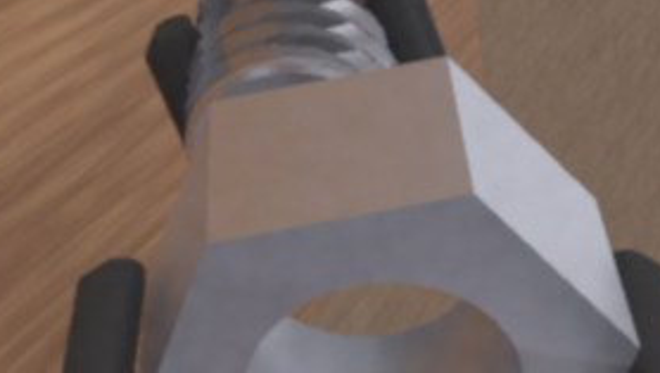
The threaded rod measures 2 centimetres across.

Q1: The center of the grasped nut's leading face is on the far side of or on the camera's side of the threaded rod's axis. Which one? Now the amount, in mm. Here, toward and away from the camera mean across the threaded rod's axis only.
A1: 1.4 mm to the camera's side
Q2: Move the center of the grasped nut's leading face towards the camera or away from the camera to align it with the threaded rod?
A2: away
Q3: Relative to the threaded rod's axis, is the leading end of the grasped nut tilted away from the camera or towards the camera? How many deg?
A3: 6 deg away
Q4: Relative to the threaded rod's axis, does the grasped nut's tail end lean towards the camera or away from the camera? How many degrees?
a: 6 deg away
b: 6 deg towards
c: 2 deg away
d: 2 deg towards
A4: b
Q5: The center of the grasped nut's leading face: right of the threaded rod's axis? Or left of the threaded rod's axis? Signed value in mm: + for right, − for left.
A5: +6.2
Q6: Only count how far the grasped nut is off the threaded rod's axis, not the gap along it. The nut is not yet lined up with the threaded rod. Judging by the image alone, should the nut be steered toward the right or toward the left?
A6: Toward the left
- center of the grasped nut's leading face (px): (368, 239)
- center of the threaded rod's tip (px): (294, 153)
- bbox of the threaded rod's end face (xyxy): [191, 73, 398, 228]
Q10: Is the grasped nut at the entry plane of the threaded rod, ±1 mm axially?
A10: no
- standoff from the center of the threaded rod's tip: 11.5 mm
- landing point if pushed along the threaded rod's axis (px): (365, 141)
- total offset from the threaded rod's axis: 6.3 mm
